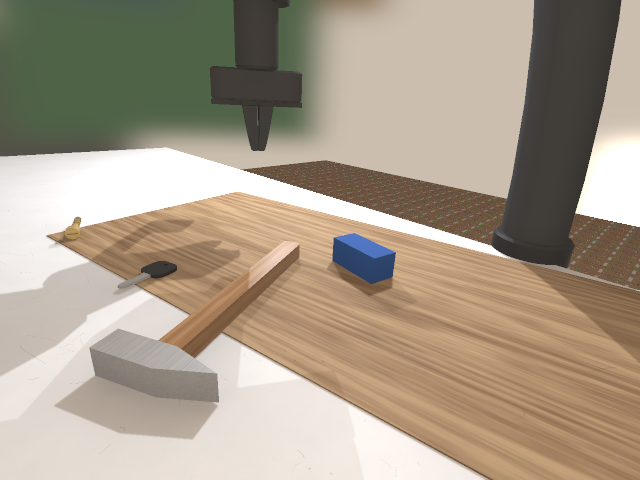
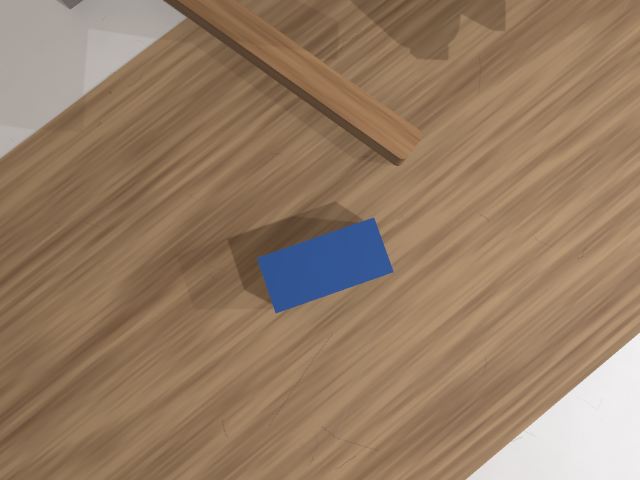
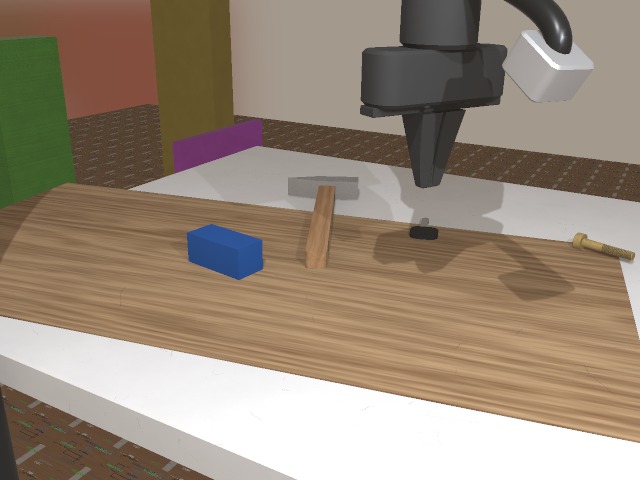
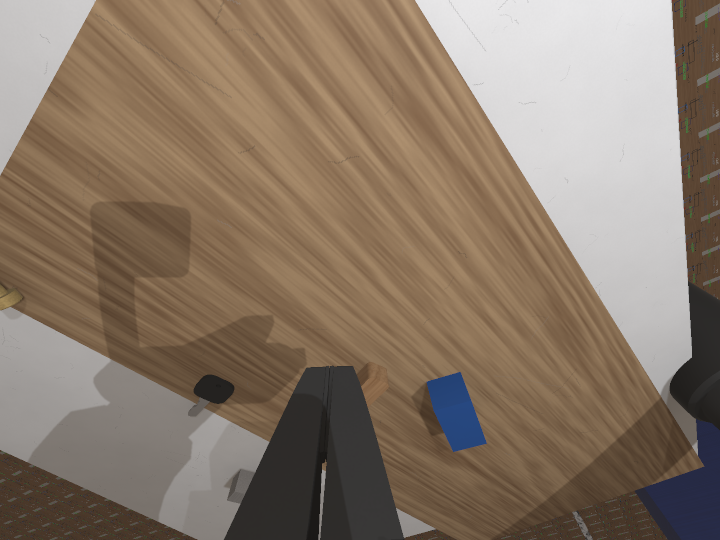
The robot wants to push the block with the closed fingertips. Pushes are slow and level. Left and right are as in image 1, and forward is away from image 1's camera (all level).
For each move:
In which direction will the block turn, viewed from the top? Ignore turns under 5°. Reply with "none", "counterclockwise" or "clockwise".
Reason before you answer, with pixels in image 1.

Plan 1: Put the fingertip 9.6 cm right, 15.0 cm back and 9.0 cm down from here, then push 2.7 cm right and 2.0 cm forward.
Center of mass: (362, 256)
Path: (332, 268) to (357, 261)
The line of the push goes through the center of mass.
That leaves almost no lever to turn it.
Answer: none
